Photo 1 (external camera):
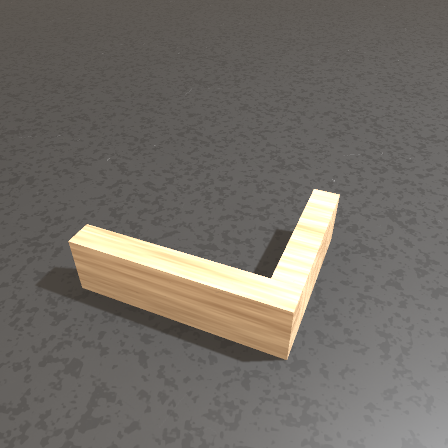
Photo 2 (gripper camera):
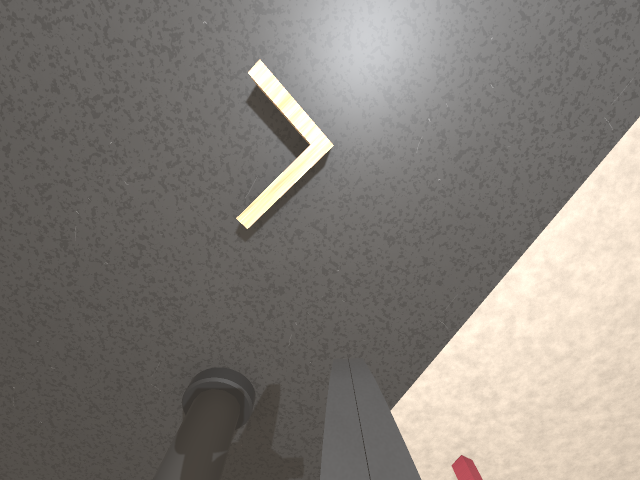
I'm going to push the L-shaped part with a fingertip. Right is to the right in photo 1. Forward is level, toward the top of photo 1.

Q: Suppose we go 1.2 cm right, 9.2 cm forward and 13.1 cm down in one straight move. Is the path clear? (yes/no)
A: yes
